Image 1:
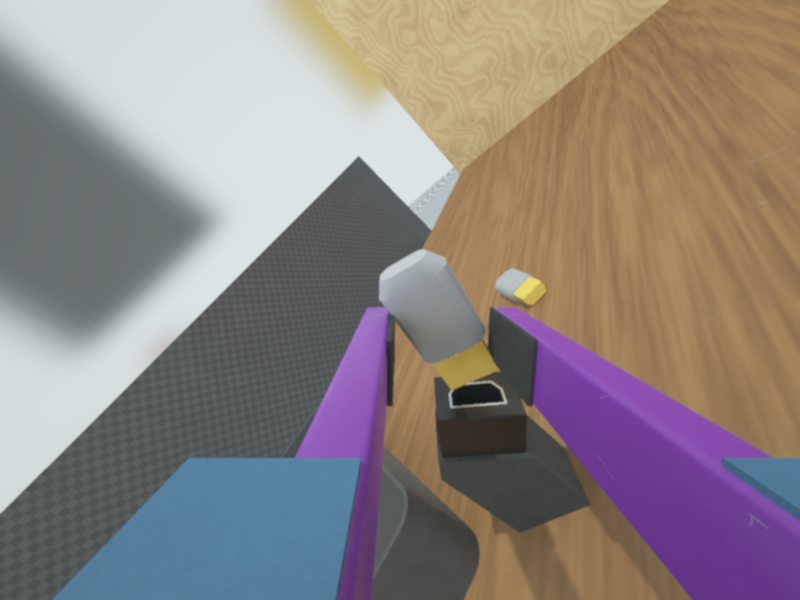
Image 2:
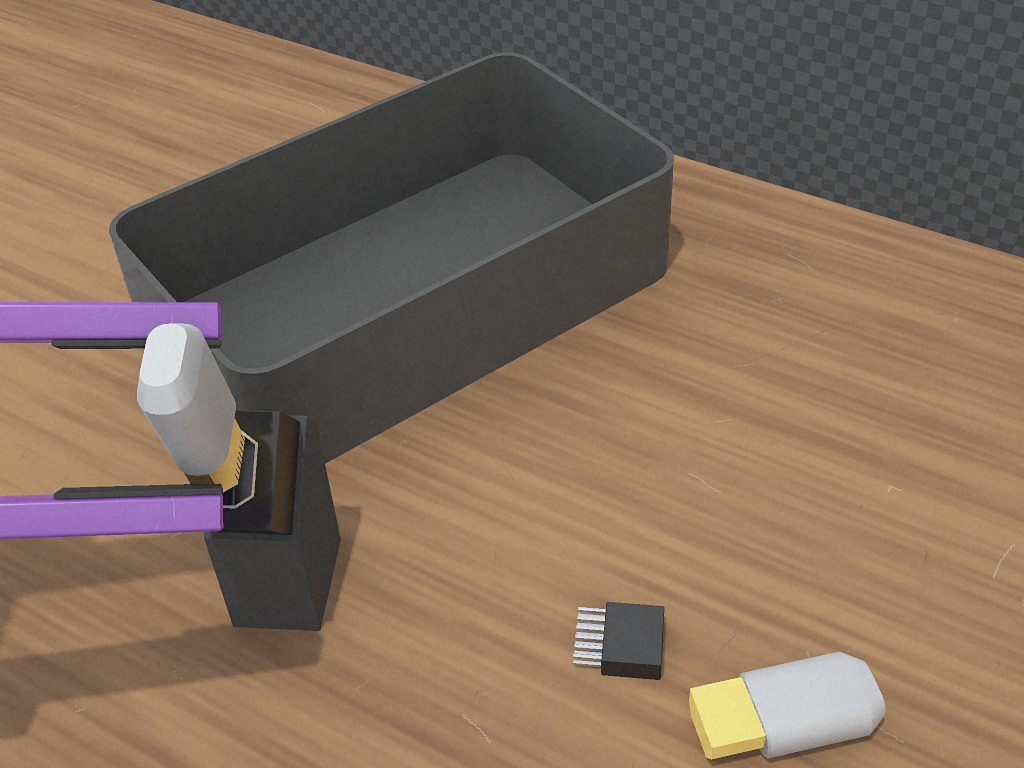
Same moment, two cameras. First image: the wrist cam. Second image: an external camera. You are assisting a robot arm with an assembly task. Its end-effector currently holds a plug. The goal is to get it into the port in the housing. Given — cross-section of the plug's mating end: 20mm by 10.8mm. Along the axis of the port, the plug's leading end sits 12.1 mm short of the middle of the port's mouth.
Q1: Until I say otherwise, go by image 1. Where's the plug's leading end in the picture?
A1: (472, 371)

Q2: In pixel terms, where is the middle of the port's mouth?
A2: (475, 393)

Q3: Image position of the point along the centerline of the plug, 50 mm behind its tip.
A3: (408, 273)

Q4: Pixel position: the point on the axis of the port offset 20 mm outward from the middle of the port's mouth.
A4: (473, 356)

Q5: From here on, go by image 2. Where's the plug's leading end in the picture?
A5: (222, 461)

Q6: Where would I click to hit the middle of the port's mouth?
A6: (233, 469)

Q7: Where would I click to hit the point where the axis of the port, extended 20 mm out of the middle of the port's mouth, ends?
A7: (211, 461)

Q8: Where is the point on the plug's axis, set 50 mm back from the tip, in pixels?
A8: (167, 362)

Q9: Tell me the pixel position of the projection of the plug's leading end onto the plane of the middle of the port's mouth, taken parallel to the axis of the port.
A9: (235, 466)

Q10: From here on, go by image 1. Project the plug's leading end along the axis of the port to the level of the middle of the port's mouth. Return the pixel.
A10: (473, 393)

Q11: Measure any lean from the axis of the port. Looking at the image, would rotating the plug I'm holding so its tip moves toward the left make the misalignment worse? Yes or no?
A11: No

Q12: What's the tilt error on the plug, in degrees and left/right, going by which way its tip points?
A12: 22° right

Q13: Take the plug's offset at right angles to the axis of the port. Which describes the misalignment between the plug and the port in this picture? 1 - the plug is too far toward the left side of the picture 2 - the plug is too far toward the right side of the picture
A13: 1

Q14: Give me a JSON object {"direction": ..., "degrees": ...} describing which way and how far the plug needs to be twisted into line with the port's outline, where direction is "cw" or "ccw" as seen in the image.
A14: {"direction": "cw", "degrees": 2}

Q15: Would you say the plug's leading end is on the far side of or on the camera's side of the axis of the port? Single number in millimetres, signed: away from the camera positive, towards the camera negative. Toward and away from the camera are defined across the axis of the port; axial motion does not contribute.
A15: 0

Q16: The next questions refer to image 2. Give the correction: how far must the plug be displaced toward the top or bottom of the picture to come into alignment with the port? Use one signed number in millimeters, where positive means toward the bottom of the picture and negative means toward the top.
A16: +1 mm

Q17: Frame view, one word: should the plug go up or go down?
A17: down
